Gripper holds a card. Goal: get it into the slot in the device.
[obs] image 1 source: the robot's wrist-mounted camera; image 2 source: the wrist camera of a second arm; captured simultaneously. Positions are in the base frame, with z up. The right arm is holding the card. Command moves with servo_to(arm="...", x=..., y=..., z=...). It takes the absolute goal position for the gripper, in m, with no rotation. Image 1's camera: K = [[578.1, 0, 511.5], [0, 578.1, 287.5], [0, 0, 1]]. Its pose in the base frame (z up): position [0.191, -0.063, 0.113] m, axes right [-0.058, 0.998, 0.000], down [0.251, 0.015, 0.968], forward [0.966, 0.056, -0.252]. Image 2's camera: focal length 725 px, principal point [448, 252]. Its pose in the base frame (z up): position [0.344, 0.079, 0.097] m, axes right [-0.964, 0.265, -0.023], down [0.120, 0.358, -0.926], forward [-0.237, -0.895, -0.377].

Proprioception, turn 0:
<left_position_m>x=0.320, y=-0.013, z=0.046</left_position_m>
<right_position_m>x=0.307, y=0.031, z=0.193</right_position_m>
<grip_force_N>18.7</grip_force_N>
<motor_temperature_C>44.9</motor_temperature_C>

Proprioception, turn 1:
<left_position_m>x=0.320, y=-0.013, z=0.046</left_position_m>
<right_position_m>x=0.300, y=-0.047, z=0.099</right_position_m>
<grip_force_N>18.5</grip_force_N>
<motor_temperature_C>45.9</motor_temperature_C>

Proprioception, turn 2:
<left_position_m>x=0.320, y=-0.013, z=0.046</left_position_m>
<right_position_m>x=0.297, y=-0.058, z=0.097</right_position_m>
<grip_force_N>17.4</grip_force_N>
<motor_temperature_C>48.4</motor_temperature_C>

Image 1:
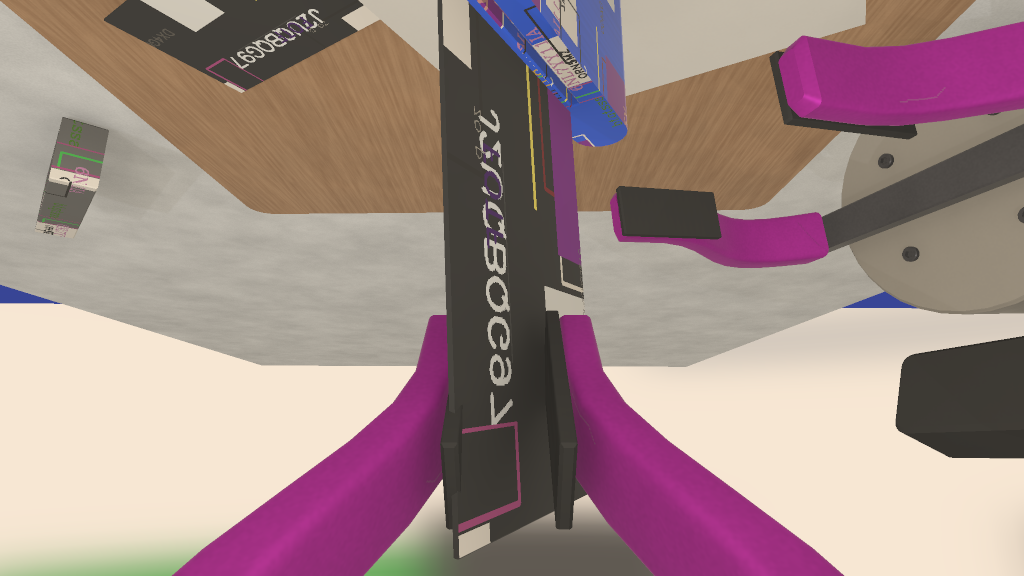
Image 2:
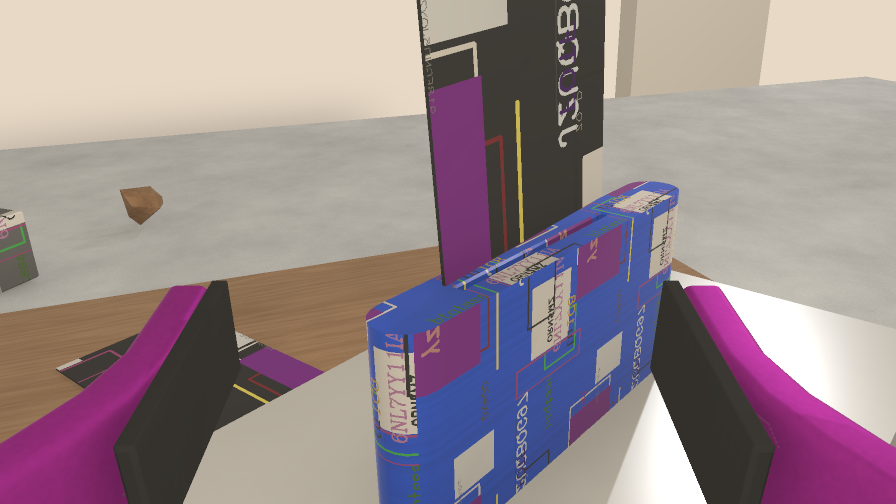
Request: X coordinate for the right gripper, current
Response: 0.297 m

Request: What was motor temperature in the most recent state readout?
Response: 48.4 C

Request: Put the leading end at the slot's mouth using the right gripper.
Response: servo_to(arm="right", x=0.295, y=-0.058, z=0.095)

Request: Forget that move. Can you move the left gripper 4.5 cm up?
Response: servo_to(arm="left", x=0.320, y=-0.013, z=0.091)

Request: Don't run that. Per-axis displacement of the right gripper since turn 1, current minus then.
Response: x=-0.003, y=-0.011, z=-0.002
